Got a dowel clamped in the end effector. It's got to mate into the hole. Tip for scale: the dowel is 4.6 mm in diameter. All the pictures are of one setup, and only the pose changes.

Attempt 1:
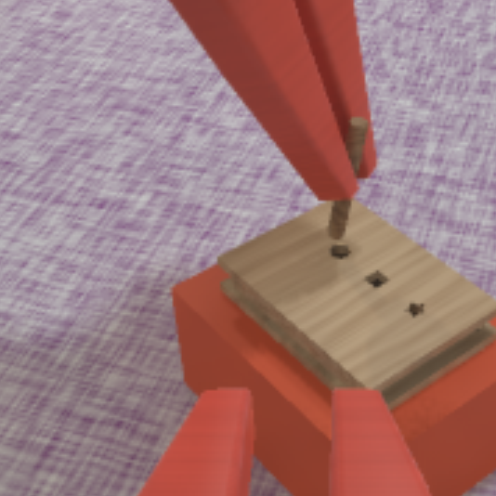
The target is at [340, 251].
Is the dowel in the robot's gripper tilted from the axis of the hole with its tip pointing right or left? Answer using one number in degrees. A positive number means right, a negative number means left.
-10
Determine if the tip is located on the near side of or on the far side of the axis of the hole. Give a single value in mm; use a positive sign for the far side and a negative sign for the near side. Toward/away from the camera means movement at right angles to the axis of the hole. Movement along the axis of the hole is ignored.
0.7

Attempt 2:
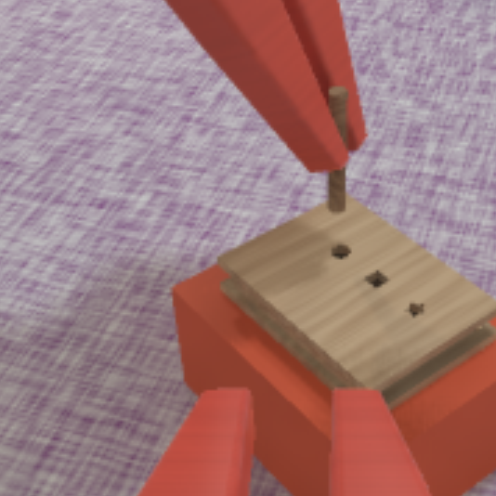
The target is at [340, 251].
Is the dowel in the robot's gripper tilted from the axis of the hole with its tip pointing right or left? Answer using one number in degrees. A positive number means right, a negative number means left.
-1
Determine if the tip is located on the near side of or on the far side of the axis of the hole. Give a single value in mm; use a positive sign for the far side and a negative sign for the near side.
3.8

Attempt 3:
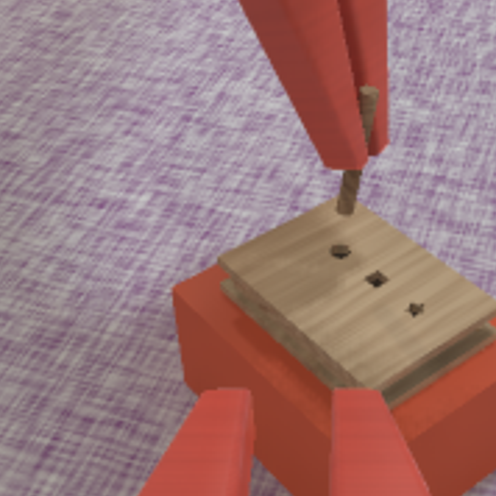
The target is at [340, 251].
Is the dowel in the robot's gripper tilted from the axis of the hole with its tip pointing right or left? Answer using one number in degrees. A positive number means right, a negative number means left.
-10
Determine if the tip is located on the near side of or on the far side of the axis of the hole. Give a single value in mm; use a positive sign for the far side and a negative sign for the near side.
-2.1

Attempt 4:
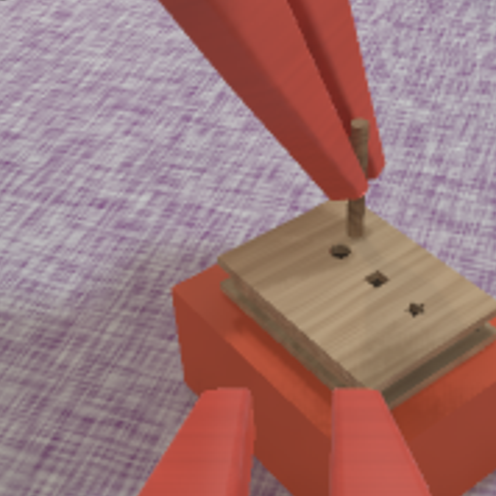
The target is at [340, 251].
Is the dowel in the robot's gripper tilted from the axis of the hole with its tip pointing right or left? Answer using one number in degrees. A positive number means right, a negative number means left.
-2
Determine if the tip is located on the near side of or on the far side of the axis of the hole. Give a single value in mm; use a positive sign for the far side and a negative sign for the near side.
7.3

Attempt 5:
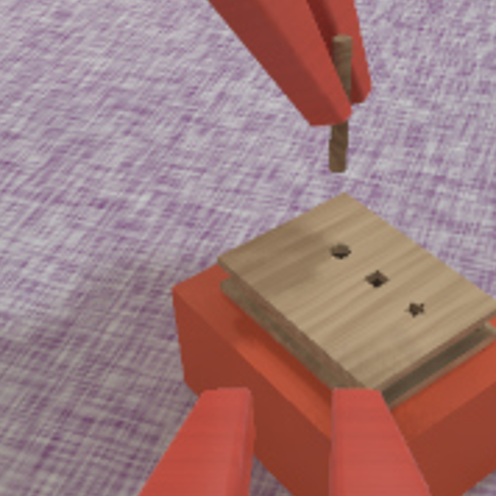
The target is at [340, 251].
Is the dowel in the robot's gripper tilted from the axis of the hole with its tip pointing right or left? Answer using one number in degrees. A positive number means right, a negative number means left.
-3
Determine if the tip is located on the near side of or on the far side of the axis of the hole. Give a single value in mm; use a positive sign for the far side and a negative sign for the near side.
3.1

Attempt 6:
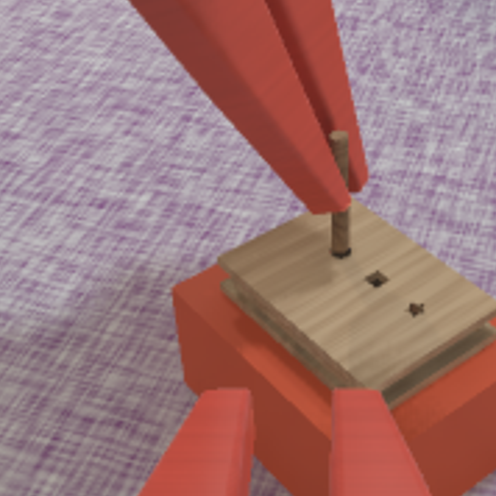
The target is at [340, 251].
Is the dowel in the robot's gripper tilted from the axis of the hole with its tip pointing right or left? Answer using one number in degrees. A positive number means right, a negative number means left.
0
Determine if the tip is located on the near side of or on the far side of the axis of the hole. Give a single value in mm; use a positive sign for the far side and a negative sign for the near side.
0.0
